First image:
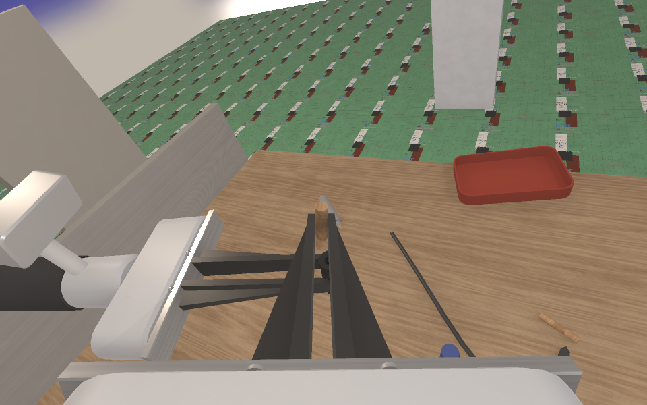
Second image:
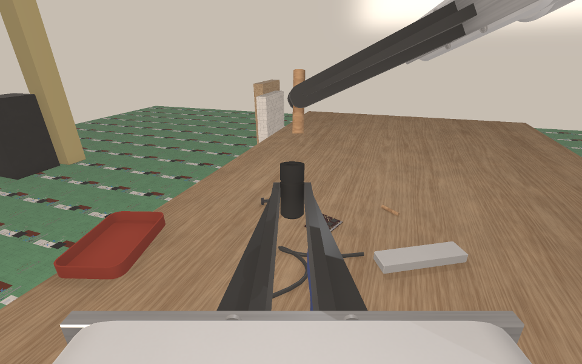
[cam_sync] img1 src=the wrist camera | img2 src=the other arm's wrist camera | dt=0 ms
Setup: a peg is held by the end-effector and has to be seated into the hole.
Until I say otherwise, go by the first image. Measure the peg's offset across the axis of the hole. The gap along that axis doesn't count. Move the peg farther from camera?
Yes
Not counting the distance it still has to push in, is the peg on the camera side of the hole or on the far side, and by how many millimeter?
On the camera side, 2.6 mm.
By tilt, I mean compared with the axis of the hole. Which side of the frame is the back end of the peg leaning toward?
Right
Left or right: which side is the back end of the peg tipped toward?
Right
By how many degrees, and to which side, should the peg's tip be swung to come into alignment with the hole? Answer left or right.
6 degrees, right
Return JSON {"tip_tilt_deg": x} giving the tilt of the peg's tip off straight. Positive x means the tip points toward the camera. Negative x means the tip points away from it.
{"tip_tilt_deg": -2}
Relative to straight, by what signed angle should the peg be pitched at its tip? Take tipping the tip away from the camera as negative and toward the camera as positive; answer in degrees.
+2°
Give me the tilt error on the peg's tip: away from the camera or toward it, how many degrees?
Away from the camera, 2°
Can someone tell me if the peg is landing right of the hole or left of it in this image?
It's landing left of it.
